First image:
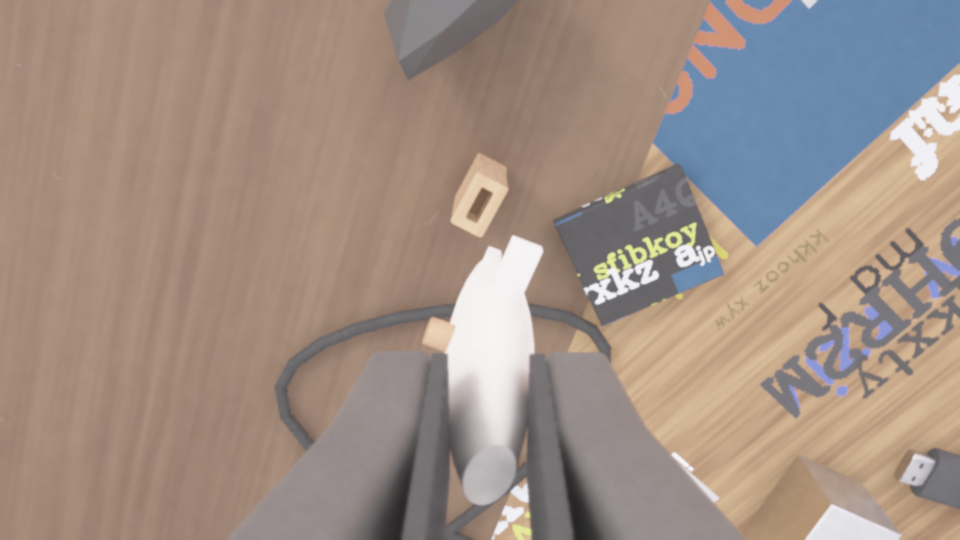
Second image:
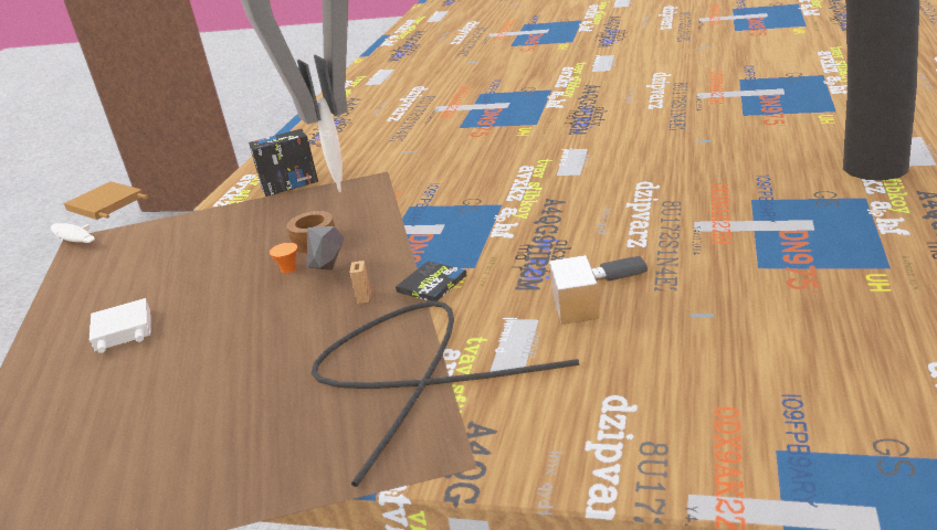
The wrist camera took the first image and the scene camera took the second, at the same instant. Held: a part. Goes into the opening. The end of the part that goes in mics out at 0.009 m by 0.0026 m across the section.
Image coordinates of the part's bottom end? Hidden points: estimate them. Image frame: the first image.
(486, 261)
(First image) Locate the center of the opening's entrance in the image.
(479, 205)
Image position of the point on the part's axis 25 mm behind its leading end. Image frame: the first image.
(487, 312)
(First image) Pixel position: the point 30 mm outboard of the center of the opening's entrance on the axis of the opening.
(477, 236)
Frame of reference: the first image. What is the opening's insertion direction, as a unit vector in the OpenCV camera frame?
[0.00, -0.34, 0.94]
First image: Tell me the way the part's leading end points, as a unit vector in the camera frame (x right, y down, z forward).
[-0.01, -0.37, 0.93]
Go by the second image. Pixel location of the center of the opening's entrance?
(357, 266)
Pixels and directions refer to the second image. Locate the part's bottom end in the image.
(340, 190)
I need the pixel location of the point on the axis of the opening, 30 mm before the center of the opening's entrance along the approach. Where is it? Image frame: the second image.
(349, 232)
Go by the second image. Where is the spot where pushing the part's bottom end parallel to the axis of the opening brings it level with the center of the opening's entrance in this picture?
(357, 263)
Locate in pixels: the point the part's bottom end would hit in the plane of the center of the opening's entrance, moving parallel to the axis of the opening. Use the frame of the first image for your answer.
(487, 188)
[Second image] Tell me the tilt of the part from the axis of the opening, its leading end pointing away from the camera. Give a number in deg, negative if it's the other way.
+2
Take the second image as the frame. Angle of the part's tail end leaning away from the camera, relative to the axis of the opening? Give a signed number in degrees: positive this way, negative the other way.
-2
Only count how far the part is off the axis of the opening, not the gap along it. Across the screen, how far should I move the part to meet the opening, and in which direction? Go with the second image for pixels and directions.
0.8 mm to the left
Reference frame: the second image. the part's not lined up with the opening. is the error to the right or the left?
to the right
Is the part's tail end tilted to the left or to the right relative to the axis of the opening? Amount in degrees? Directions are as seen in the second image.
1° right
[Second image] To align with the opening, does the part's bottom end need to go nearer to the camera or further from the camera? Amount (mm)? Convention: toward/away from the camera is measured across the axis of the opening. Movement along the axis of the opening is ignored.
5.3 mm nearer
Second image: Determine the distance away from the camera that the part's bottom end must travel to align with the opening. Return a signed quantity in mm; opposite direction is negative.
-5.3
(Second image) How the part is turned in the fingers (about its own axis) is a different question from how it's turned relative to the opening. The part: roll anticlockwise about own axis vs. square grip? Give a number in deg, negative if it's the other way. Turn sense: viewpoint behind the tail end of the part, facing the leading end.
-22
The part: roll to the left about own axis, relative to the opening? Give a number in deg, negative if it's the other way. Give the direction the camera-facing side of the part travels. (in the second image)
-6
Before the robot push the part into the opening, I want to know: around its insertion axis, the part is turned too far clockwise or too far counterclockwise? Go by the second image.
Too far counterclockwise
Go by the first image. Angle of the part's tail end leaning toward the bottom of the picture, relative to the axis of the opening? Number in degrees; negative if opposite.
+2
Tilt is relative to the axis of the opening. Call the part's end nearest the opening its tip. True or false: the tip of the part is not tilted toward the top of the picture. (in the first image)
False
